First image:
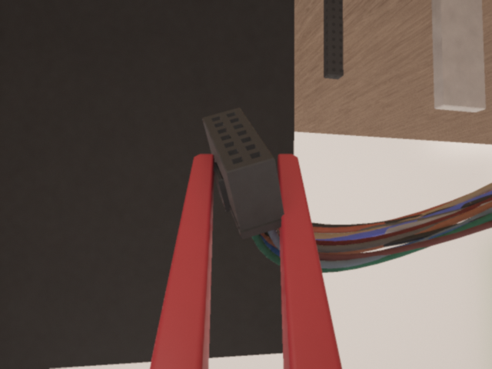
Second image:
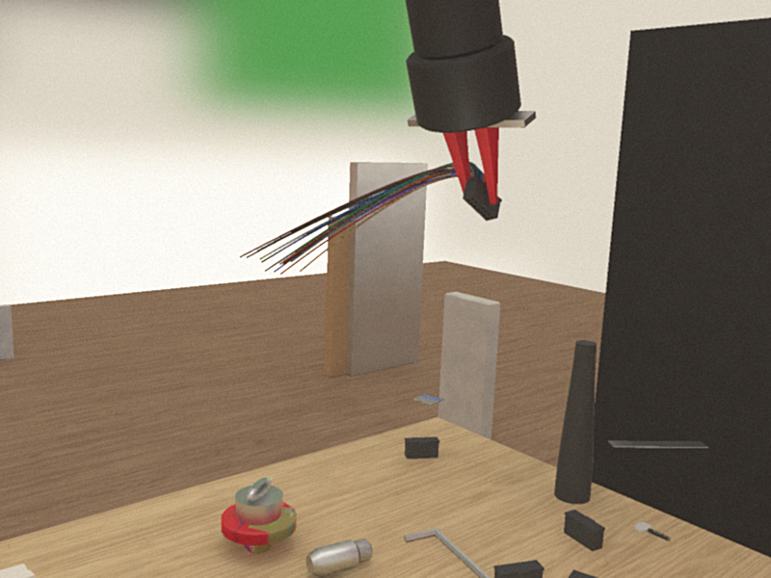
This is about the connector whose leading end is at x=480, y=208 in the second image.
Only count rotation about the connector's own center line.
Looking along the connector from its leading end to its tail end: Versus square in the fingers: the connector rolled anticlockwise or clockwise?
anticlockwise
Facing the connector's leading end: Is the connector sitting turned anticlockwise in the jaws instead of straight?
yes
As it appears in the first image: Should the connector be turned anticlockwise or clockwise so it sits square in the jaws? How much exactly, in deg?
clockwise, 14 deg
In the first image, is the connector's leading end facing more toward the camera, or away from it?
toward
